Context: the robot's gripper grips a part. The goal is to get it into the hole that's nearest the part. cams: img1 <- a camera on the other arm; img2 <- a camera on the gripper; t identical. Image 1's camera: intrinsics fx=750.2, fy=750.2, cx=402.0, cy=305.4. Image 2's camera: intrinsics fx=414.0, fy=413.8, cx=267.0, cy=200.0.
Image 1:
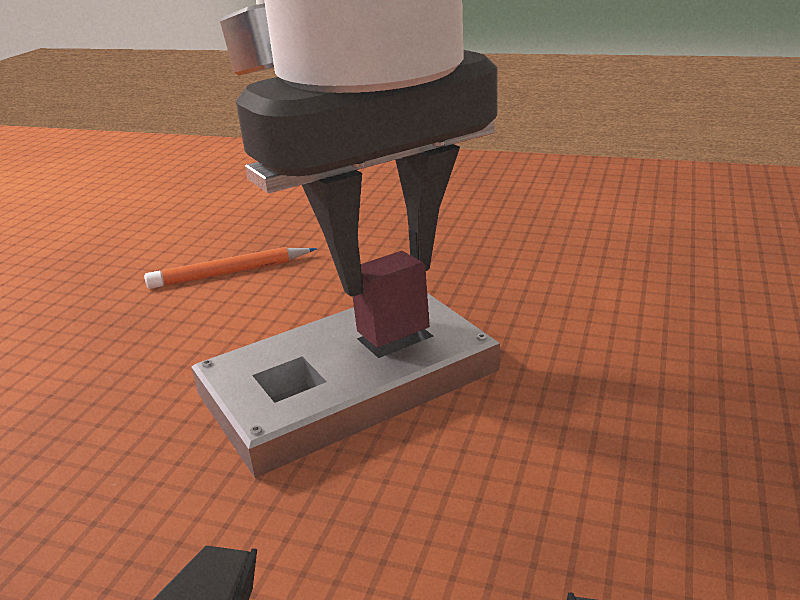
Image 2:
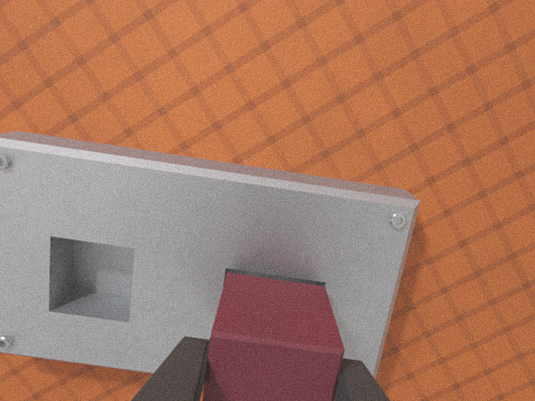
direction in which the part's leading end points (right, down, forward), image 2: [0.01, -0.21, 0.98]
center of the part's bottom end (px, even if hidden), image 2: (271, 307)

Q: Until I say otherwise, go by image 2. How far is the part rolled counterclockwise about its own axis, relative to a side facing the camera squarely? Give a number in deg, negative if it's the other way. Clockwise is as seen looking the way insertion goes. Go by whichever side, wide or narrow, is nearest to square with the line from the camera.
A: -9
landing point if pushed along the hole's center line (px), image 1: (393, 336)
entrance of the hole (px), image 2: (270, 306)
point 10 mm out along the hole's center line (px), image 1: (393, 317)

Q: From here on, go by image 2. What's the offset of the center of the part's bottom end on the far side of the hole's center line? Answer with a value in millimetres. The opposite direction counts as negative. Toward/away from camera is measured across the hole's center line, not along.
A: -1.1

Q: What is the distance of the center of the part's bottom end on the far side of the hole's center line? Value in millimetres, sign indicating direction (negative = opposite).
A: -1.1
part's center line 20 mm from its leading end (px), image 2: (271, 349)
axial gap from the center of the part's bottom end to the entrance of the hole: 2.9 mm

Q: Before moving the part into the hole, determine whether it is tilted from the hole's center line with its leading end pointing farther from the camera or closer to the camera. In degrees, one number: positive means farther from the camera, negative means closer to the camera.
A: 2

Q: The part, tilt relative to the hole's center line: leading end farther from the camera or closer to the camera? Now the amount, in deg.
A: 2° farther
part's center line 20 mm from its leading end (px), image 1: (389, 289)
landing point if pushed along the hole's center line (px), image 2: (271, 302)
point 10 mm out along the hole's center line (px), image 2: (270, 325)

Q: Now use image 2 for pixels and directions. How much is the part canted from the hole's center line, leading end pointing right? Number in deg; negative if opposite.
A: 0
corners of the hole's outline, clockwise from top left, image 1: (356, 338), (410, 318), (434, 336), (378, 358)
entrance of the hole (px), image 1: (395, 337)
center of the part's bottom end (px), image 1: (393, 330)
